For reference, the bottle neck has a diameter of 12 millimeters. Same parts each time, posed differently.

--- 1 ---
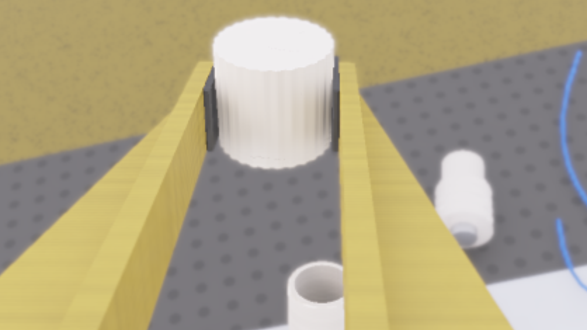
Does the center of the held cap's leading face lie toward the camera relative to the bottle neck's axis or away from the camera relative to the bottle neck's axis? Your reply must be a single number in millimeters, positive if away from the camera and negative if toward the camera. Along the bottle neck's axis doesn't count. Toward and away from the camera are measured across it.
9
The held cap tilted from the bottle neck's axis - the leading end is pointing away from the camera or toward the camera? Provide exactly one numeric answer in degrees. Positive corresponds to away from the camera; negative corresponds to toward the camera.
2
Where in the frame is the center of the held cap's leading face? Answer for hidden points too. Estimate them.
(275, 136)
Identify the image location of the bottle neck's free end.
(322, 283)

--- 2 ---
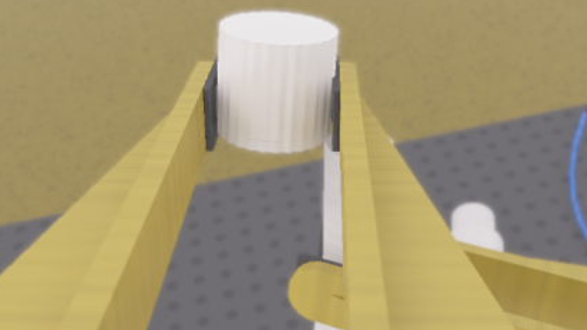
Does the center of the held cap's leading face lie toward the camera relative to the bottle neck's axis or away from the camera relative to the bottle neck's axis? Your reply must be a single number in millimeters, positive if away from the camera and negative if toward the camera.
-2
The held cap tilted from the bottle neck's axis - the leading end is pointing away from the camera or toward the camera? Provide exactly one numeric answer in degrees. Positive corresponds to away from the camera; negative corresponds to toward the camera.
0
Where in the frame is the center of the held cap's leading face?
(273, 129)
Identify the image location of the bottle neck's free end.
(358, 142)

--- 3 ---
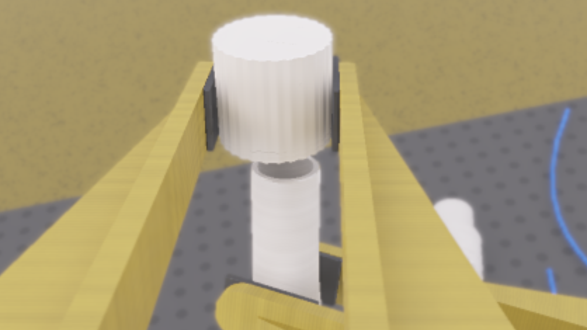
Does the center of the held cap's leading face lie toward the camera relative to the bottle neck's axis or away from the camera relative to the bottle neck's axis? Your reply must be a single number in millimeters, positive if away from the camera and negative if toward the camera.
-1
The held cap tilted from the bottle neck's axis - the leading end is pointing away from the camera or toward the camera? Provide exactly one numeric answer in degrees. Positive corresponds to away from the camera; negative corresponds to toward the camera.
5
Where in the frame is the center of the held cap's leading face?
(276, 133)
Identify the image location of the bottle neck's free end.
(285, 165)

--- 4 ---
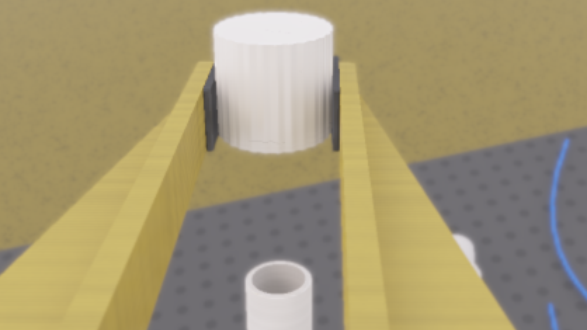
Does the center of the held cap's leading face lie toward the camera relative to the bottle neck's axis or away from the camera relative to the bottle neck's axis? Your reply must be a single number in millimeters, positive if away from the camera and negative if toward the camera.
0
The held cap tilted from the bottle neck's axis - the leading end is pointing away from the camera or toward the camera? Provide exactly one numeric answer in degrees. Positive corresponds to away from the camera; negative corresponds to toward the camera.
0
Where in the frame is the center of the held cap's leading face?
(275, 129)
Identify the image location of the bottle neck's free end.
(278, 278)

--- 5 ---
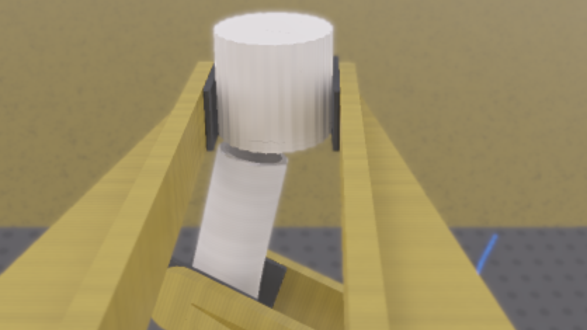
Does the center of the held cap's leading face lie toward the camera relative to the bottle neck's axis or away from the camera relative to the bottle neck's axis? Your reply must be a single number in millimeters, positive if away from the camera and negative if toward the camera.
1
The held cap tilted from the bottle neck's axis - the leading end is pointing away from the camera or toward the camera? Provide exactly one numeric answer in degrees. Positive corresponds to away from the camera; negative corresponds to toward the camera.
7
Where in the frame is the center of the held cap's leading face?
(275, 129)
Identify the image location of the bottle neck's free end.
(253, 152)

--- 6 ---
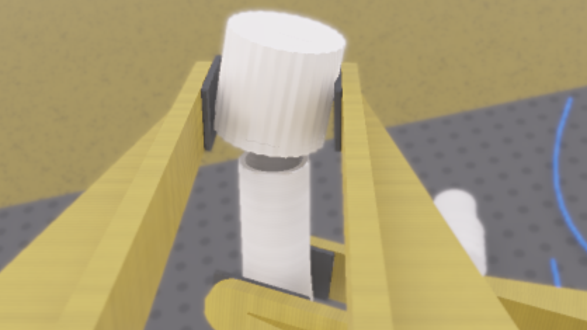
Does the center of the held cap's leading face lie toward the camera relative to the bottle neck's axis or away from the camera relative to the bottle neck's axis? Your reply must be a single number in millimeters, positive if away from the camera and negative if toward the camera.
1
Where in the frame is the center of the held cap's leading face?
(269, 130)
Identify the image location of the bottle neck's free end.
(274, 158)

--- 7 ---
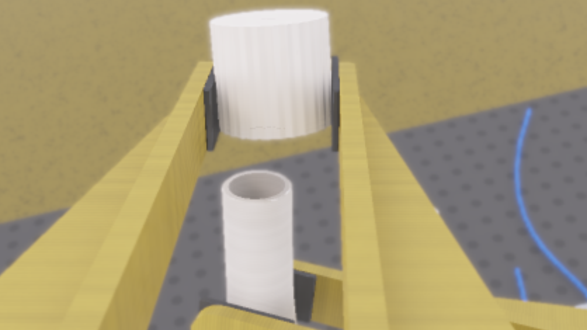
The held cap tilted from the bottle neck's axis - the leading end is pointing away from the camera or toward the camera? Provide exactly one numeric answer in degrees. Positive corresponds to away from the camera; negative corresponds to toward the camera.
-8
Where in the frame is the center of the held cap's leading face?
(276, 123)
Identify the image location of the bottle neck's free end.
(256, 185)

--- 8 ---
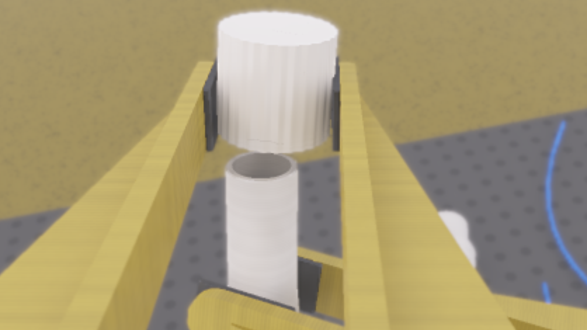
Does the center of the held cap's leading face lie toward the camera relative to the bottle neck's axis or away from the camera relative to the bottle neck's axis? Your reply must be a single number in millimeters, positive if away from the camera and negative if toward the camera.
4
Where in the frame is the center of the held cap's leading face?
(273, 129)
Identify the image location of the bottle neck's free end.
(261, 165)
